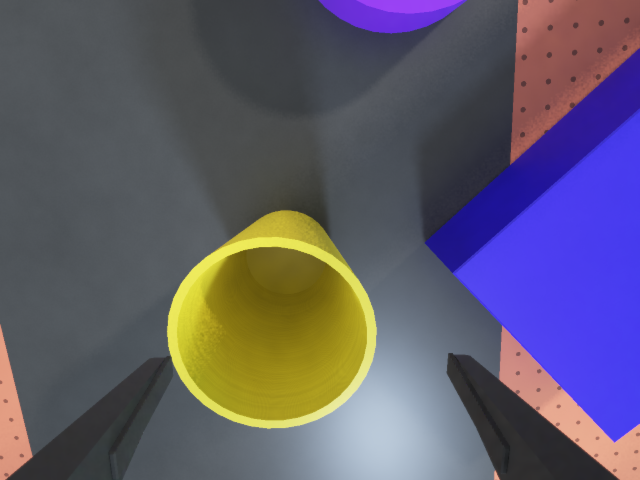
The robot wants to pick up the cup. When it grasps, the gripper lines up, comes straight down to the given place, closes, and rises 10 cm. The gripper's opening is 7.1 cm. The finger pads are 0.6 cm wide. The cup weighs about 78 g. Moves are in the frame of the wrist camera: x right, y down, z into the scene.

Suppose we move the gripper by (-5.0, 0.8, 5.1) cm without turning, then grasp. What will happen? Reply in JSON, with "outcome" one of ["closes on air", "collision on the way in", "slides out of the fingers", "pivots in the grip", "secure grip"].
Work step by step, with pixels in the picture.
Open fingertips: (80, 349) and (274, 347)
Their height above the table: 11.5 cm
Way in: clear.
Between the pads: nothing. They close 0.3 cm short of it.
Answer: {"outcome": "closes on air"}

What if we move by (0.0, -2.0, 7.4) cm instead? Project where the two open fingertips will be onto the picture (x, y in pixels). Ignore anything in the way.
(229, 269) and (398, 268)

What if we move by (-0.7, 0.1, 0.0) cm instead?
(144, 369) and (419, 366)

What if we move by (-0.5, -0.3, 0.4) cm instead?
(157, 349) and (422, 346)

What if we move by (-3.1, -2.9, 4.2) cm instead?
(121, 249) and (325, 248)
